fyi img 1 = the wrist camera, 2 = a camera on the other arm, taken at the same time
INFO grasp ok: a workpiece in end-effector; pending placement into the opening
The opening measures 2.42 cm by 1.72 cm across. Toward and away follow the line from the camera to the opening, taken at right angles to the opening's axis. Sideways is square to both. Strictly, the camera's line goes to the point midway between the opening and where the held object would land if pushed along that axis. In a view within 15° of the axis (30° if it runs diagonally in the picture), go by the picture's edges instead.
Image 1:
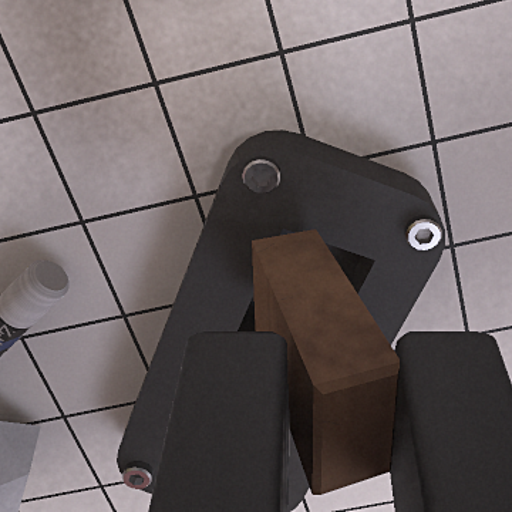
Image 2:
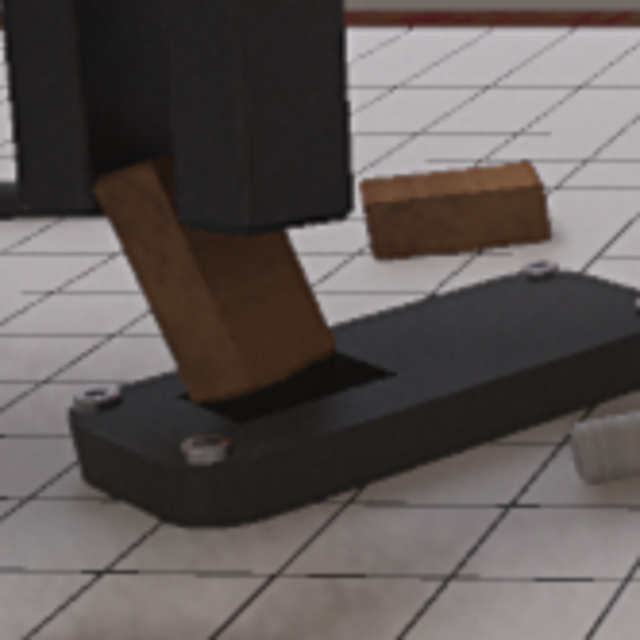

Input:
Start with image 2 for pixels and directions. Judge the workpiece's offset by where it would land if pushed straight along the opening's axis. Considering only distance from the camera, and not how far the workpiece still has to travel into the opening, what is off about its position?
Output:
It is too close to the camera
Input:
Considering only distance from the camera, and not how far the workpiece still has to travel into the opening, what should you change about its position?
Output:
Move it farther from the camera
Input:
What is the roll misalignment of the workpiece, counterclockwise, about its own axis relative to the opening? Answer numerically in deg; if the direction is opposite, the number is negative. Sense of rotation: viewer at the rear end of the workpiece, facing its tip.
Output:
22
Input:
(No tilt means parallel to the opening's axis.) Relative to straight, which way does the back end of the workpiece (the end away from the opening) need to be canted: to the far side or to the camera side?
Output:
Camera side
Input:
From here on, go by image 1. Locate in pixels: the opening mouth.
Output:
(303,299)
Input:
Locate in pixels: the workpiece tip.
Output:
(283,277)
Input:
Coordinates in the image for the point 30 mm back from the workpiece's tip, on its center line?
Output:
(354,427)
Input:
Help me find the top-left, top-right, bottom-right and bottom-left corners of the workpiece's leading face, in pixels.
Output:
(255,241), (309,231), (309,310), (258,321)
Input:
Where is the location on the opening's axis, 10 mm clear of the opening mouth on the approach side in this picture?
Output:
(303,338)
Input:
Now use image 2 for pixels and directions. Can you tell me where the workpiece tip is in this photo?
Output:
(269,379)
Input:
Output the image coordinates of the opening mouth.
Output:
(288,385)
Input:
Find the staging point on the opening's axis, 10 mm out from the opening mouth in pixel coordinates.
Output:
(274,316)
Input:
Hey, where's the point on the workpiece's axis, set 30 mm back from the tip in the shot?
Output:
(172,164)
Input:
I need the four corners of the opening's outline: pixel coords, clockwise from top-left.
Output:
(174,396), (332,349), (399,374), (240,424)
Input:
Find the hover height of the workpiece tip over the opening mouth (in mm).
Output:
3.7 mm
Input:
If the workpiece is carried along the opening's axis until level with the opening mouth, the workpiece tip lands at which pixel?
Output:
(274,405)
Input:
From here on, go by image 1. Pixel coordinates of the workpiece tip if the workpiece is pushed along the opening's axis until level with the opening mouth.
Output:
(284,264)
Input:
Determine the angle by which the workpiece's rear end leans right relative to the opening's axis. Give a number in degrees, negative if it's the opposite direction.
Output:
18
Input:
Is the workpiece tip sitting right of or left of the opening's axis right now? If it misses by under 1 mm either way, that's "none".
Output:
left
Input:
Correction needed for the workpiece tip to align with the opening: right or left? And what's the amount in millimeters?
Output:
right, 3.5 mm
